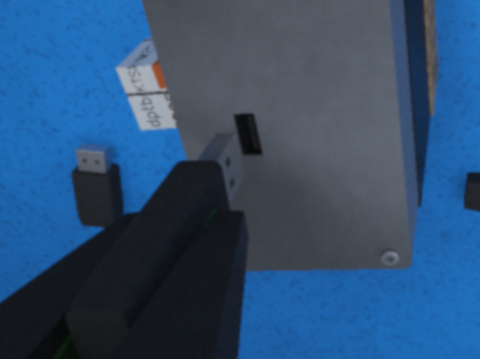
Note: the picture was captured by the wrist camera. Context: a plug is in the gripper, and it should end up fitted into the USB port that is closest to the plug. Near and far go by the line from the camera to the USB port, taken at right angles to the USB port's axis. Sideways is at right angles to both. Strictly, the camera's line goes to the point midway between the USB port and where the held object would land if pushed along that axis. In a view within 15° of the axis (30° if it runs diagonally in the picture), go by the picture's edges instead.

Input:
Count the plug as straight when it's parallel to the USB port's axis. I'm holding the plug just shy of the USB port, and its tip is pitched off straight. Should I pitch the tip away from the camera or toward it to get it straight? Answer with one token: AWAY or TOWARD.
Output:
TOWARD

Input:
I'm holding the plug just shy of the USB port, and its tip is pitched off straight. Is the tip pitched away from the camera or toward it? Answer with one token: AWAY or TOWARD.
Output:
AWAY

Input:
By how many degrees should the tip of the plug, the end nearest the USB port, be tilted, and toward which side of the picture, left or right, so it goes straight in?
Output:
3° to the left

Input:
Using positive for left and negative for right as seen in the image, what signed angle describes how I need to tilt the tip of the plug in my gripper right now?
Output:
3°

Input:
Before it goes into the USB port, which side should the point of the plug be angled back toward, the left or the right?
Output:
It should be angled back toward the left.

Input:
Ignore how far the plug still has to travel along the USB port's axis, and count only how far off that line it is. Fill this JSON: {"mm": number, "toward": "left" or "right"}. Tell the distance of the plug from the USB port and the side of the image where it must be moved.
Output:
{"mm": 1, "toward": "right"}

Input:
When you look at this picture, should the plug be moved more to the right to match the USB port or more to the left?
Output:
right

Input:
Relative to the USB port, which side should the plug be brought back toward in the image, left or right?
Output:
Right
